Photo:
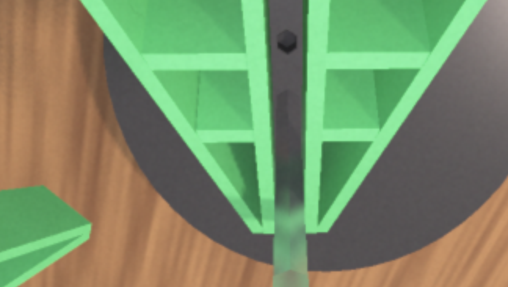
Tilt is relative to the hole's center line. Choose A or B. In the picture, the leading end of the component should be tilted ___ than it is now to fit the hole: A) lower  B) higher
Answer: A
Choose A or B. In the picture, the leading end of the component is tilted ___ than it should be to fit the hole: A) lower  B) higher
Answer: B
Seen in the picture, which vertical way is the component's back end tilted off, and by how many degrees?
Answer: Down, 3°
